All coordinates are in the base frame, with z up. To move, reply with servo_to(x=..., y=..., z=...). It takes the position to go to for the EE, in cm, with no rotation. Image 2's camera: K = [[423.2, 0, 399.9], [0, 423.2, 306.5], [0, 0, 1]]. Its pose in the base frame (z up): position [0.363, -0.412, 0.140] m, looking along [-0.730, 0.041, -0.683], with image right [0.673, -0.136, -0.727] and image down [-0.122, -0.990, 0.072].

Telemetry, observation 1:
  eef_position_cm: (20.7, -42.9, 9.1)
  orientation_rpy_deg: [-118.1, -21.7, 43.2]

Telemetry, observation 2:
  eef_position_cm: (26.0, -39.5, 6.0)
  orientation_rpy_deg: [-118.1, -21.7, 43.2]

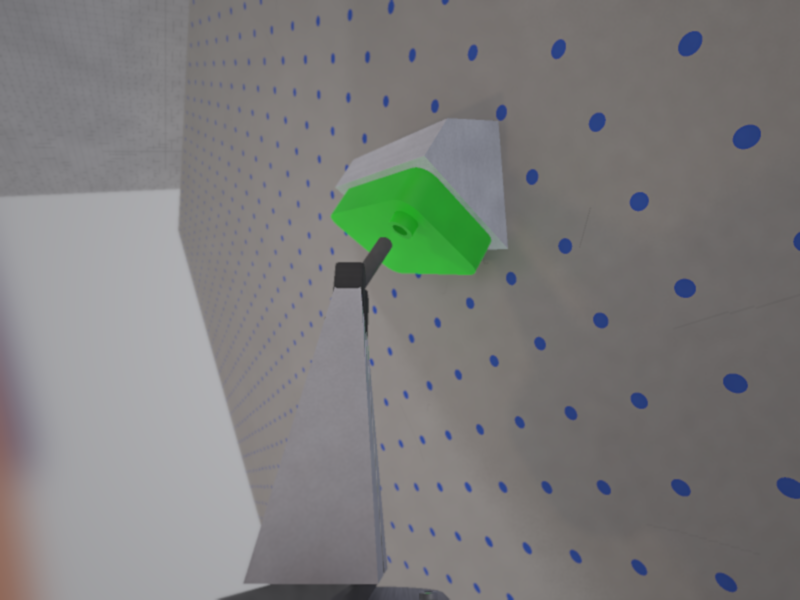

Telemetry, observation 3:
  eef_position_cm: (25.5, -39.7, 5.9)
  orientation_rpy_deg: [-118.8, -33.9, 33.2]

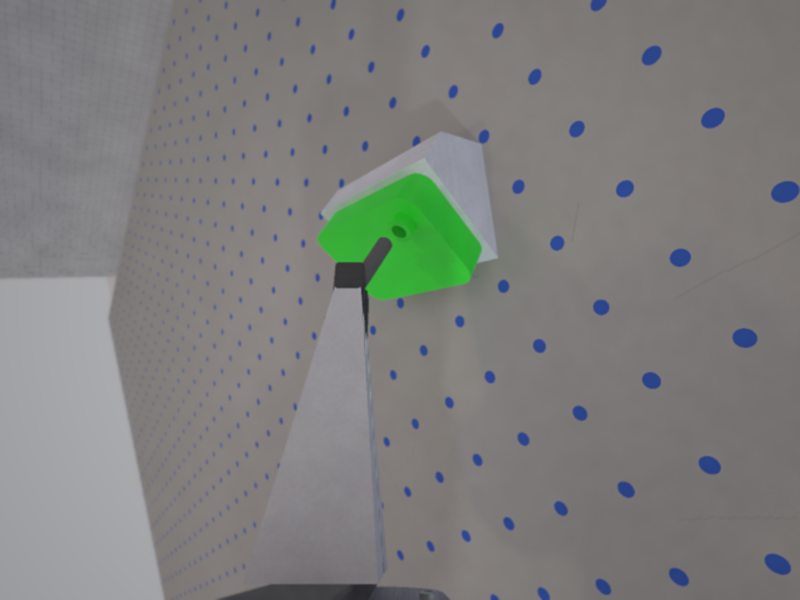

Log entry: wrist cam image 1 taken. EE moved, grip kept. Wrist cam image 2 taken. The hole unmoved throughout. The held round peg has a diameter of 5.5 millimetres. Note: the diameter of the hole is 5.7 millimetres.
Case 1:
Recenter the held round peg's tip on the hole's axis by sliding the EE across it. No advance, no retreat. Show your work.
Now at (25.5, -39.7, 5.9)
Move by (0.1, -0.1, -0.1)
x: 25.5 + 0.1 = 25.6
y: -39.7 - 0.1 = -39.8
z: 5.9 - 0.1 = 5.8
Answer: servo_to(x=25.6, y=-39.8, z=5.8)
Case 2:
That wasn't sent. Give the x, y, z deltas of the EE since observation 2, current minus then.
(-0.5, -0.2, -0.1)
